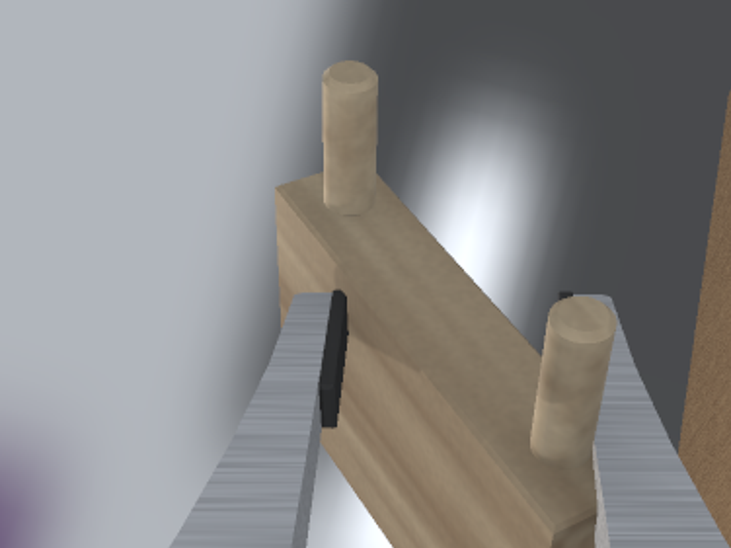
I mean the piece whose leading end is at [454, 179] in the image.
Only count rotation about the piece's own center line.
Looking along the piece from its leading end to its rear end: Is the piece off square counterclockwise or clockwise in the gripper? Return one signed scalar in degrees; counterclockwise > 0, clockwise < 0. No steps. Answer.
32
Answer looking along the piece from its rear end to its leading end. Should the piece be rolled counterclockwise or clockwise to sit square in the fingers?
Counterclockwise
